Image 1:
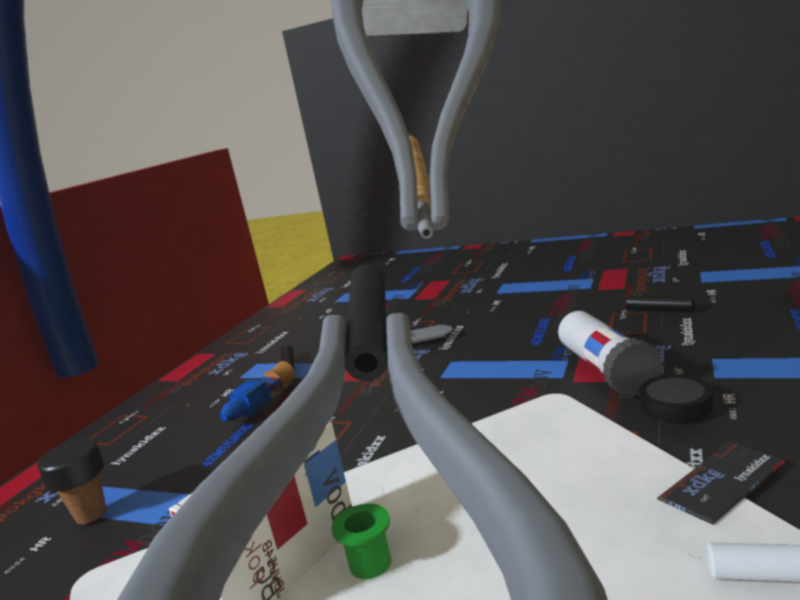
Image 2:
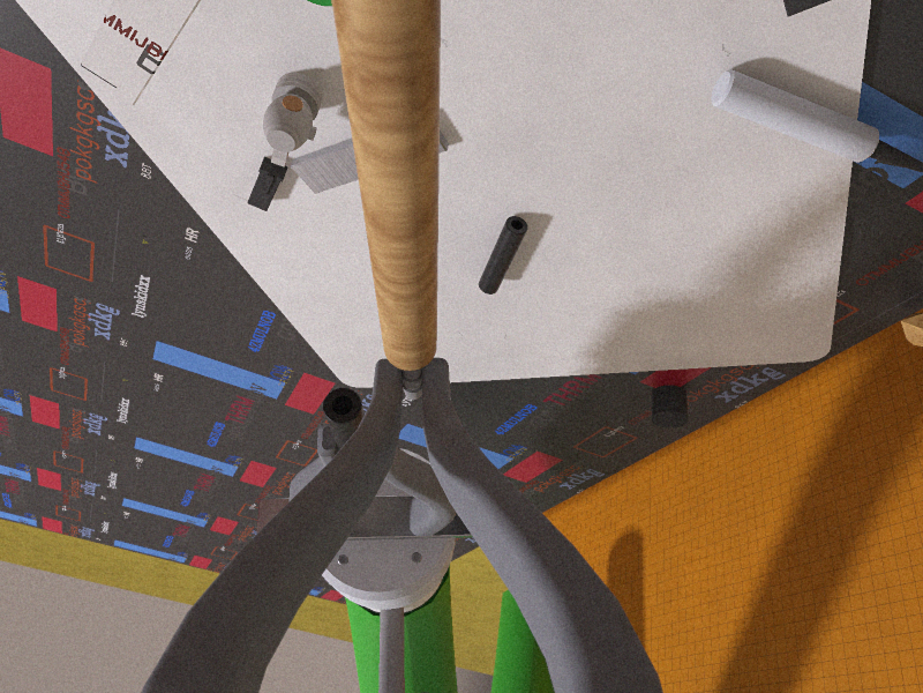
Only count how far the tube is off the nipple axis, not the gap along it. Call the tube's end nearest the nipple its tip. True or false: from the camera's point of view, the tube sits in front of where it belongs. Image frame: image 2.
False
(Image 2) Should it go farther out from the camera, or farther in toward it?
Farther in toward the camera, 9.7 mm.
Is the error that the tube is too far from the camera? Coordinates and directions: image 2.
Yes
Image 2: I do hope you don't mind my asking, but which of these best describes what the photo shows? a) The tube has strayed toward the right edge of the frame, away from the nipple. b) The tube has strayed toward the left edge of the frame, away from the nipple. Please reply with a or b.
b
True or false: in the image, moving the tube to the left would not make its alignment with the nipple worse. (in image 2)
False
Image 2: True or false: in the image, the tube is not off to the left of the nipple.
False
